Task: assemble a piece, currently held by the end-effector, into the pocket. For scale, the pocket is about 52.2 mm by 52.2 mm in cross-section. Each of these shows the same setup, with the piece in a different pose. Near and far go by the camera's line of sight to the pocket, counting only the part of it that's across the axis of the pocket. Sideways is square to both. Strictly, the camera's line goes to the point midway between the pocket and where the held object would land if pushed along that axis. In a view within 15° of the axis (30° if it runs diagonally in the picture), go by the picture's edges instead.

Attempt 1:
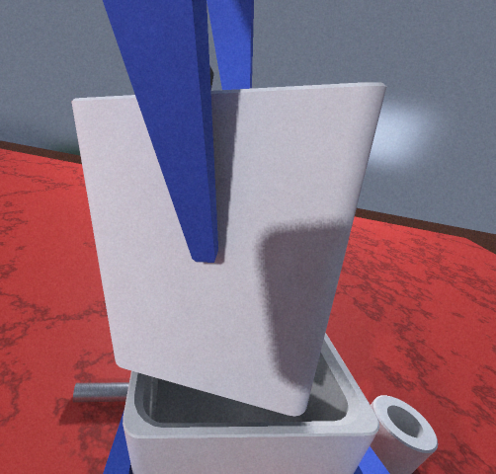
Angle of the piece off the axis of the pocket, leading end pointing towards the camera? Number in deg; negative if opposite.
3

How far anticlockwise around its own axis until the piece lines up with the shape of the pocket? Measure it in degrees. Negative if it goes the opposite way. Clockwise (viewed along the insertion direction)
19
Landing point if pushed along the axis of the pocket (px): (217, 332)
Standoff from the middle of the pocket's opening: 4.0 mm

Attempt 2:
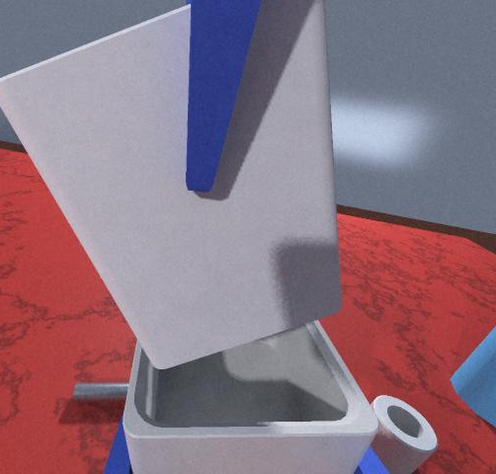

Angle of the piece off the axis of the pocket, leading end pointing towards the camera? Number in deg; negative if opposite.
-5

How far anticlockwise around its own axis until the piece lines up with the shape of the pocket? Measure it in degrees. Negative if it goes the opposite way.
-6
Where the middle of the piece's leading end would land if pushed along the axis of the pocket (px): (220, 320)
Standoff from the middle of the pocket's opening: 16.0 mm

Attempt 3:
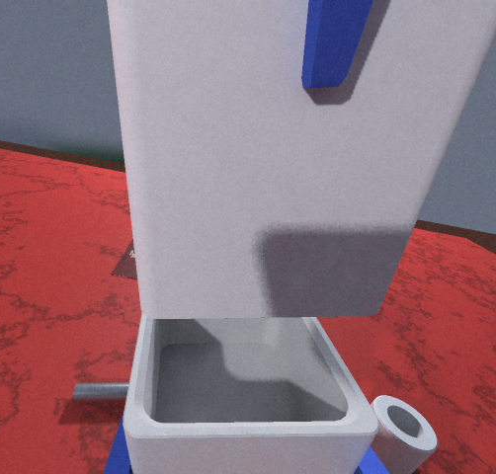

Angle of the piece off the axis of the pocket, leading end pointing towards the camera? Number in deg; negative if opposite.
0

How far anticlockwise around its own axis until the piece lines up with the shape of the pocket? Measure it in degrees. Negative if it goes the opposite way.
0
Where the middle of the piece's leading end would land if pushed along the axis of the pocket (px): (231, 331)
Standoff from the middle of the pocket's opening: 28.8 mm

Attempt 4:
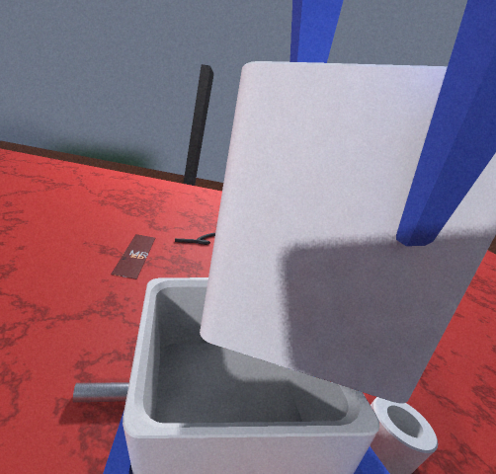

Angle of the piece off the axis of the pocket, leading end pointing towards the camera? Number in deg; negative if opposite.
10

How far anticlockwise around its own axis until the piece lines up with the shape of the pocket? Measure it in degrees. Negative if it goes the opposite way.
19
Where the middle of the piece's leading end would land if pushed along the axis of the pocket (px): (286, 329)
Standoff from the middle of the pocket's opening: 5.7 mm

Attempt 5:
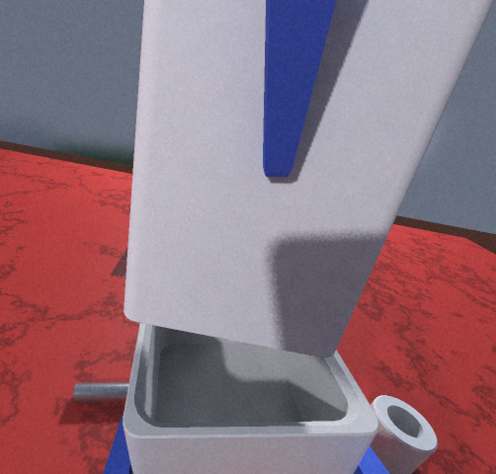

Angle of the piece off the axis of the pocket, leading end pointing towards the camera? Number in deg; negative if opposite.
7

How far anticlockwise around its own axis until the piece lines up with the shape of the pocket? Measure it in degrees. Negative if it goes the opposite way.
7
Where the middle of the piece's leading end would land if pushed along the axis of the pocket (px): (220, 326)
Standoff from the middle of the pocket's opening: 17.5 mm

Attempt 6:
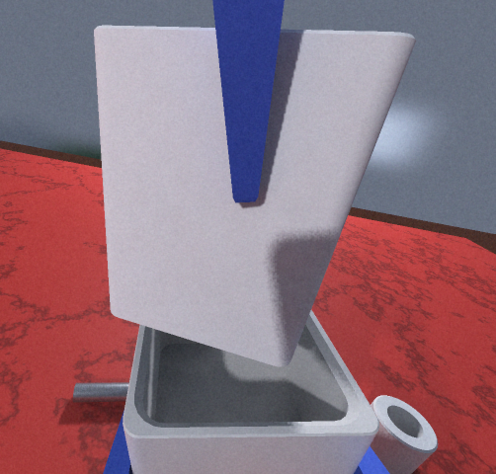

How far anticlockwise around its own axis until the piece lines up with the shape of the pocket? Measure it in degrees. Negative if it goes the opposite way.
18
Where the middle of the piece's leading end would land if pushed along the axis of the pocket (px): (209, 315)
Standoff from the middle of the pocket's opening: 12.8 mm
